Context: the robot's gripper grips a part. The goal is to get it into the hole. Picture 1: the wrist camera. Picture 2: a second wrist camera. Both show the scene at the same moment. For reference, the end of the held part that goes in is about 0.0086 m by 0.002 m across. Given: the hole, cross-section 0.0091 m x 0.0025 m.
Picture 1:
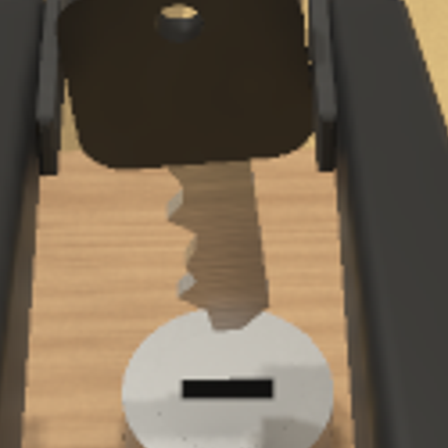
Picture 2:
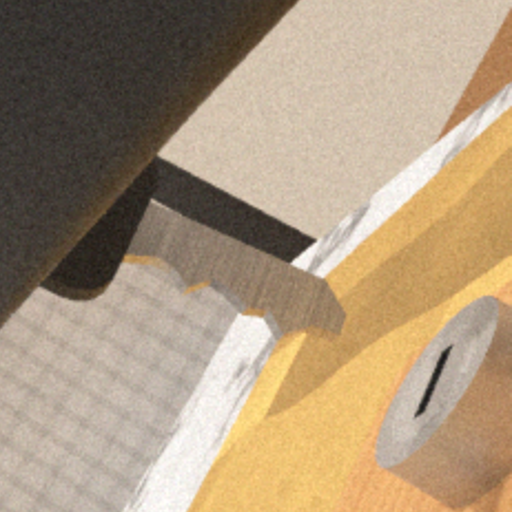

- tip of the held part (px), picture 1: (227, 322)
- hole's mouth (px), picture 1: (227, 389)
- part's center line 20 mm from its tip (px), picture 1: (204, 174)
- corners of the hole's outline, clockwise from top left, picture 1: (181, 380), (273, 378), (274, 399), (181, 400)
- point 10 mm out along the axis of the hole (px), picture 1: (227, 322)
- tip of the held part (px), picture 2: (339, 328)
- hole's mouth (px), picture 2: (433, 381)
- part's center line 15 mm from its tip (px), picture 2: (201, 265)
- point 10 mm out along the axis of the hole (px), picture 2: (339, 329)
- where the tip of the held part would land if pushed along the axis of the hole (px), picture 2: (434, 380)
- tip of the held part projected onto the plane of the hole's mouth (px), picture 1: (228, 390)

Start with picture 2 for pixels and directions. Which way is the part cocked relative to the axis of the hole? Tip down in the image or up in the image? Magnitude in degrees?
5° up

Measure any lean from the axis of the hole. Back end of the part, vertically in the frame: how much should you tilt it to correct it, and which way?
5°, up

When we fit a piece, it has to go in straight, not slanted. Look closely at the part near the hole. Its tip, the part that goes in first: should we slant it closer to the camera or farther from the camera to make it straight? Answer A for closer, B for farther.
A

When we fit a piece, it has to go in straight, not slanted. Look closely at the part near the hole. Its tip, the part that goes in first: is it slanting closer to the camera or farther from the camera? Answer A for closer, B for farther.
B
